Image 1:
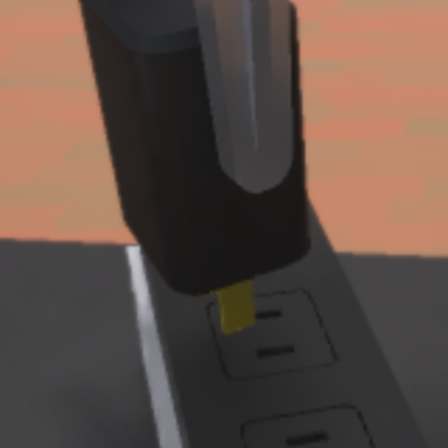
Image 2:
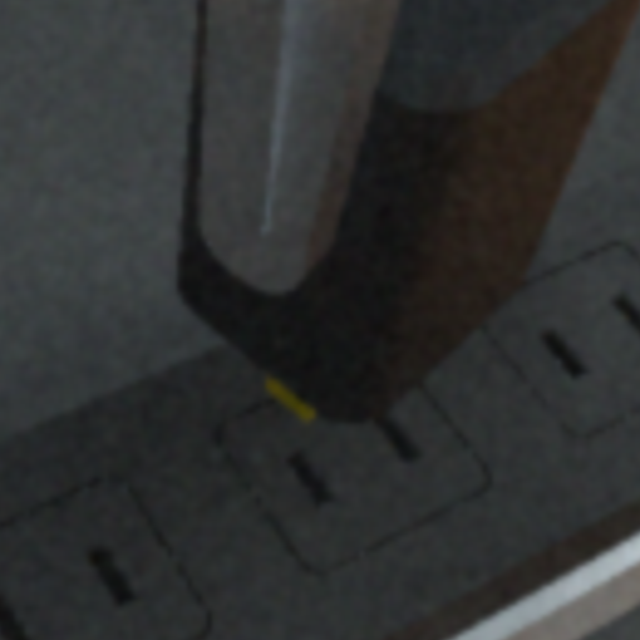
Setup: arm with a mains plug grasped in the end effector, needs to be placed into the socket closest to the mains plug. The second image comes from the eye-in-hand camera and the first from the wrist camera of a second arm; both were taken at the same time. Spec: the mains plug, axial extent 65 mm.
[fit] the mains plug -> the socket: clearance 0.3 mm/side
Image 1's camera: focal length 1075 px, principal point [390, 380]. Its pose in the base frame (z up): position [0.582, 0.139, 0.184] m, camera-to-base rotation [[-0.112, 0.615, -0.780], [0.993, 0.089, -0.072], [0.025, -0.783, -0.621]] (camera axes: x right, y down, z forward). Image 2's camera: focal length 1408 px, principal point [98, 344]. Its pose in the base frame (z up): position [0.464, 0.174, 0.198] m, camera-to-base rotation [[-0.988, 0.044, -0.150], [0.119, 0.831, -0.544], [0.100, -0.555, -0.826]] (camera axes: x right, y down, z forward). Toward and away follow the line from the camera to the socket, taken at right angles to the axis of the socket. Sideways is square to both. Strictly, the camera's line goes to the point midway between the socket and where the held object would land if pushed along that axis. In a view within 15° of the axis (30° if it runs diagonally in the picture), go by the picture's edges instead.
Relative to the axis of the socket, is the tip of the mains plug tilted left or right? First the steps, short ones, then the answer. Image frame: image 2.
Tip at [326, 370]
50 mm back along its center line: [404, 60]
If it were straight, that would be at [461, 61]
The difference has a component of 51.1 px left
At about 11.58 px/mm, that's 51.1 / 11.58 = 4.4 mm
Its top leans asin(4.4 / 50) = 5° that way, so its tip points right
=> Right
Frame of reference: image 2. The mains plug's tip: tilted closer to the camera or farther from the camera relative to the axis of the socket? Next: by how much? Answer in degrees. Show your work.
If it were straight, the mains plug would be seen about 36° from end-on
It's seen about 34° from end-on
Its top leans 36 - 34 = 2° closer to the camera, so its tip points farther from the camera
=> Farther, 2°
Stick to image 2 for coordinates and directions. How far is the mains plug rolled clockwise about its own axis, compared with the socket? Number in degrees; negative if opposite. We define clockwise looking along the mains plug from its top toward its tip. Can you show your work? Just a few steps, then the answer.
Across its tip, its midline runs from [306, 354] to [347, 387]
Matched to the socket, that would run from [311, 351] to [342, 390]
So it's rolled about 14° counterclockwise
=> -14
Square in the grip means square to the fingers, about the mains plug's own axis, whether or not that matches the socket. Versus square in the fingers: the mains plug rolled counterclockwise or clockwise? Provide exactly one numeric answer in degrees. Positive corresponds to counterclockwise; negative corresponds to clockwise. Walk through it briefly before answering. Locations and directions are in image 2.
Across its tip, its midline runs from [306, 354] to [347, 387]
Square in the fingers, that would run from [304, 356] to [349, 385]
So it's rolled about 7° clockwise
=> -7
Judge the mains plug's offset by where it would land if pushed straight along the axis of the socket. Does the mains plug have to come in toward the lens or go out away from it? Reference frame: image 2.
in
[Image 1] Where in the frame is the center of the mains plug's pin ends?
[225, 309]
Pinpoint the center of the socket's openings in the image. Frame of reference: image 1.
[269, 332]
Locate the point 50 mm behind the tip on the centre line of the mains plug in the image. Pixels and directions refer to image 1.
[195, 75]
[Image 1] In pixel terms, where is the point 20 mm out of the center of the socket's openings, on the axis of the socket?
[265, 246]
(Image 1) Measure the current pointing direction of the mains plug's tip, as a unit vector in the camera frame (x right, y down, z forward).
[-0.01, 0.72, 0.70]
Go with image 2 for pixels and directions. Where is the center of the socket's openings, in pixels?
[353, 456]
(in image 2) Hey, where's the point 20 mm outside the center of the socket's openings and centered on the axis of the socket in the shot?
[400, 363]
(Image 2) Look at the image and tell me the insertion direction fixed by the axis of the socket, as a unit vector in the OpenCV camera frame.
[-0.10, 0.56, 0.83]
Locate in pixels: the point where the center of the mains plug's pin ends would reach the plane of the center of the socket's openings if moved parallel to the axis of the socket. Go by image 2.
[313, 401]
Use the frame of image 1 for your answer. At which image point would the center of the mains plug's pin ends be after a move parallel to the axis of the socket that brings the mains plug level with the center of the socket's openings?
[228, 338]
